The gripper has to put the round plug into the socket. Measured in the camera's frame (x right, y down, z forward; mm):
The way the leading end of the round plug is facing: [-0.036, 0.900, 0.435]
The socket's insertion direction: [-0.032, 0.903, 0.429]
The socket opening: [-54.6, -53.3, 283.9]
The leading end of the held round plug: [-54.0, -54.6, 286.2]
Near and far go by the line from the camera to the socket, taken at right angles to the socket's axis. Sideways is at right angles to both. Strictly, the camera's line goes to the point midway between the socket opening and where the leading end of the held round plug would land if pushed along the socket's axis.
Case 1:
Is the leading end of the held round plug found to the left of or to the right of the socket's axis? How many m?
0.001 m right
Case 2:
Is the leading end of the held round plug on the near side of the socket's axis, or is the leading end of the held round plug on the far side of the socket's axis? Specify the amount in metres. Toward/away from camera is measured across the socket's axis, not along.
0.003 m to the far side
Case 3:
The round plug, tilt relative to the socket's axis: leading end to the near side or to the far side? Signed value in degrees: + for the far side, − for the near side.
0.5
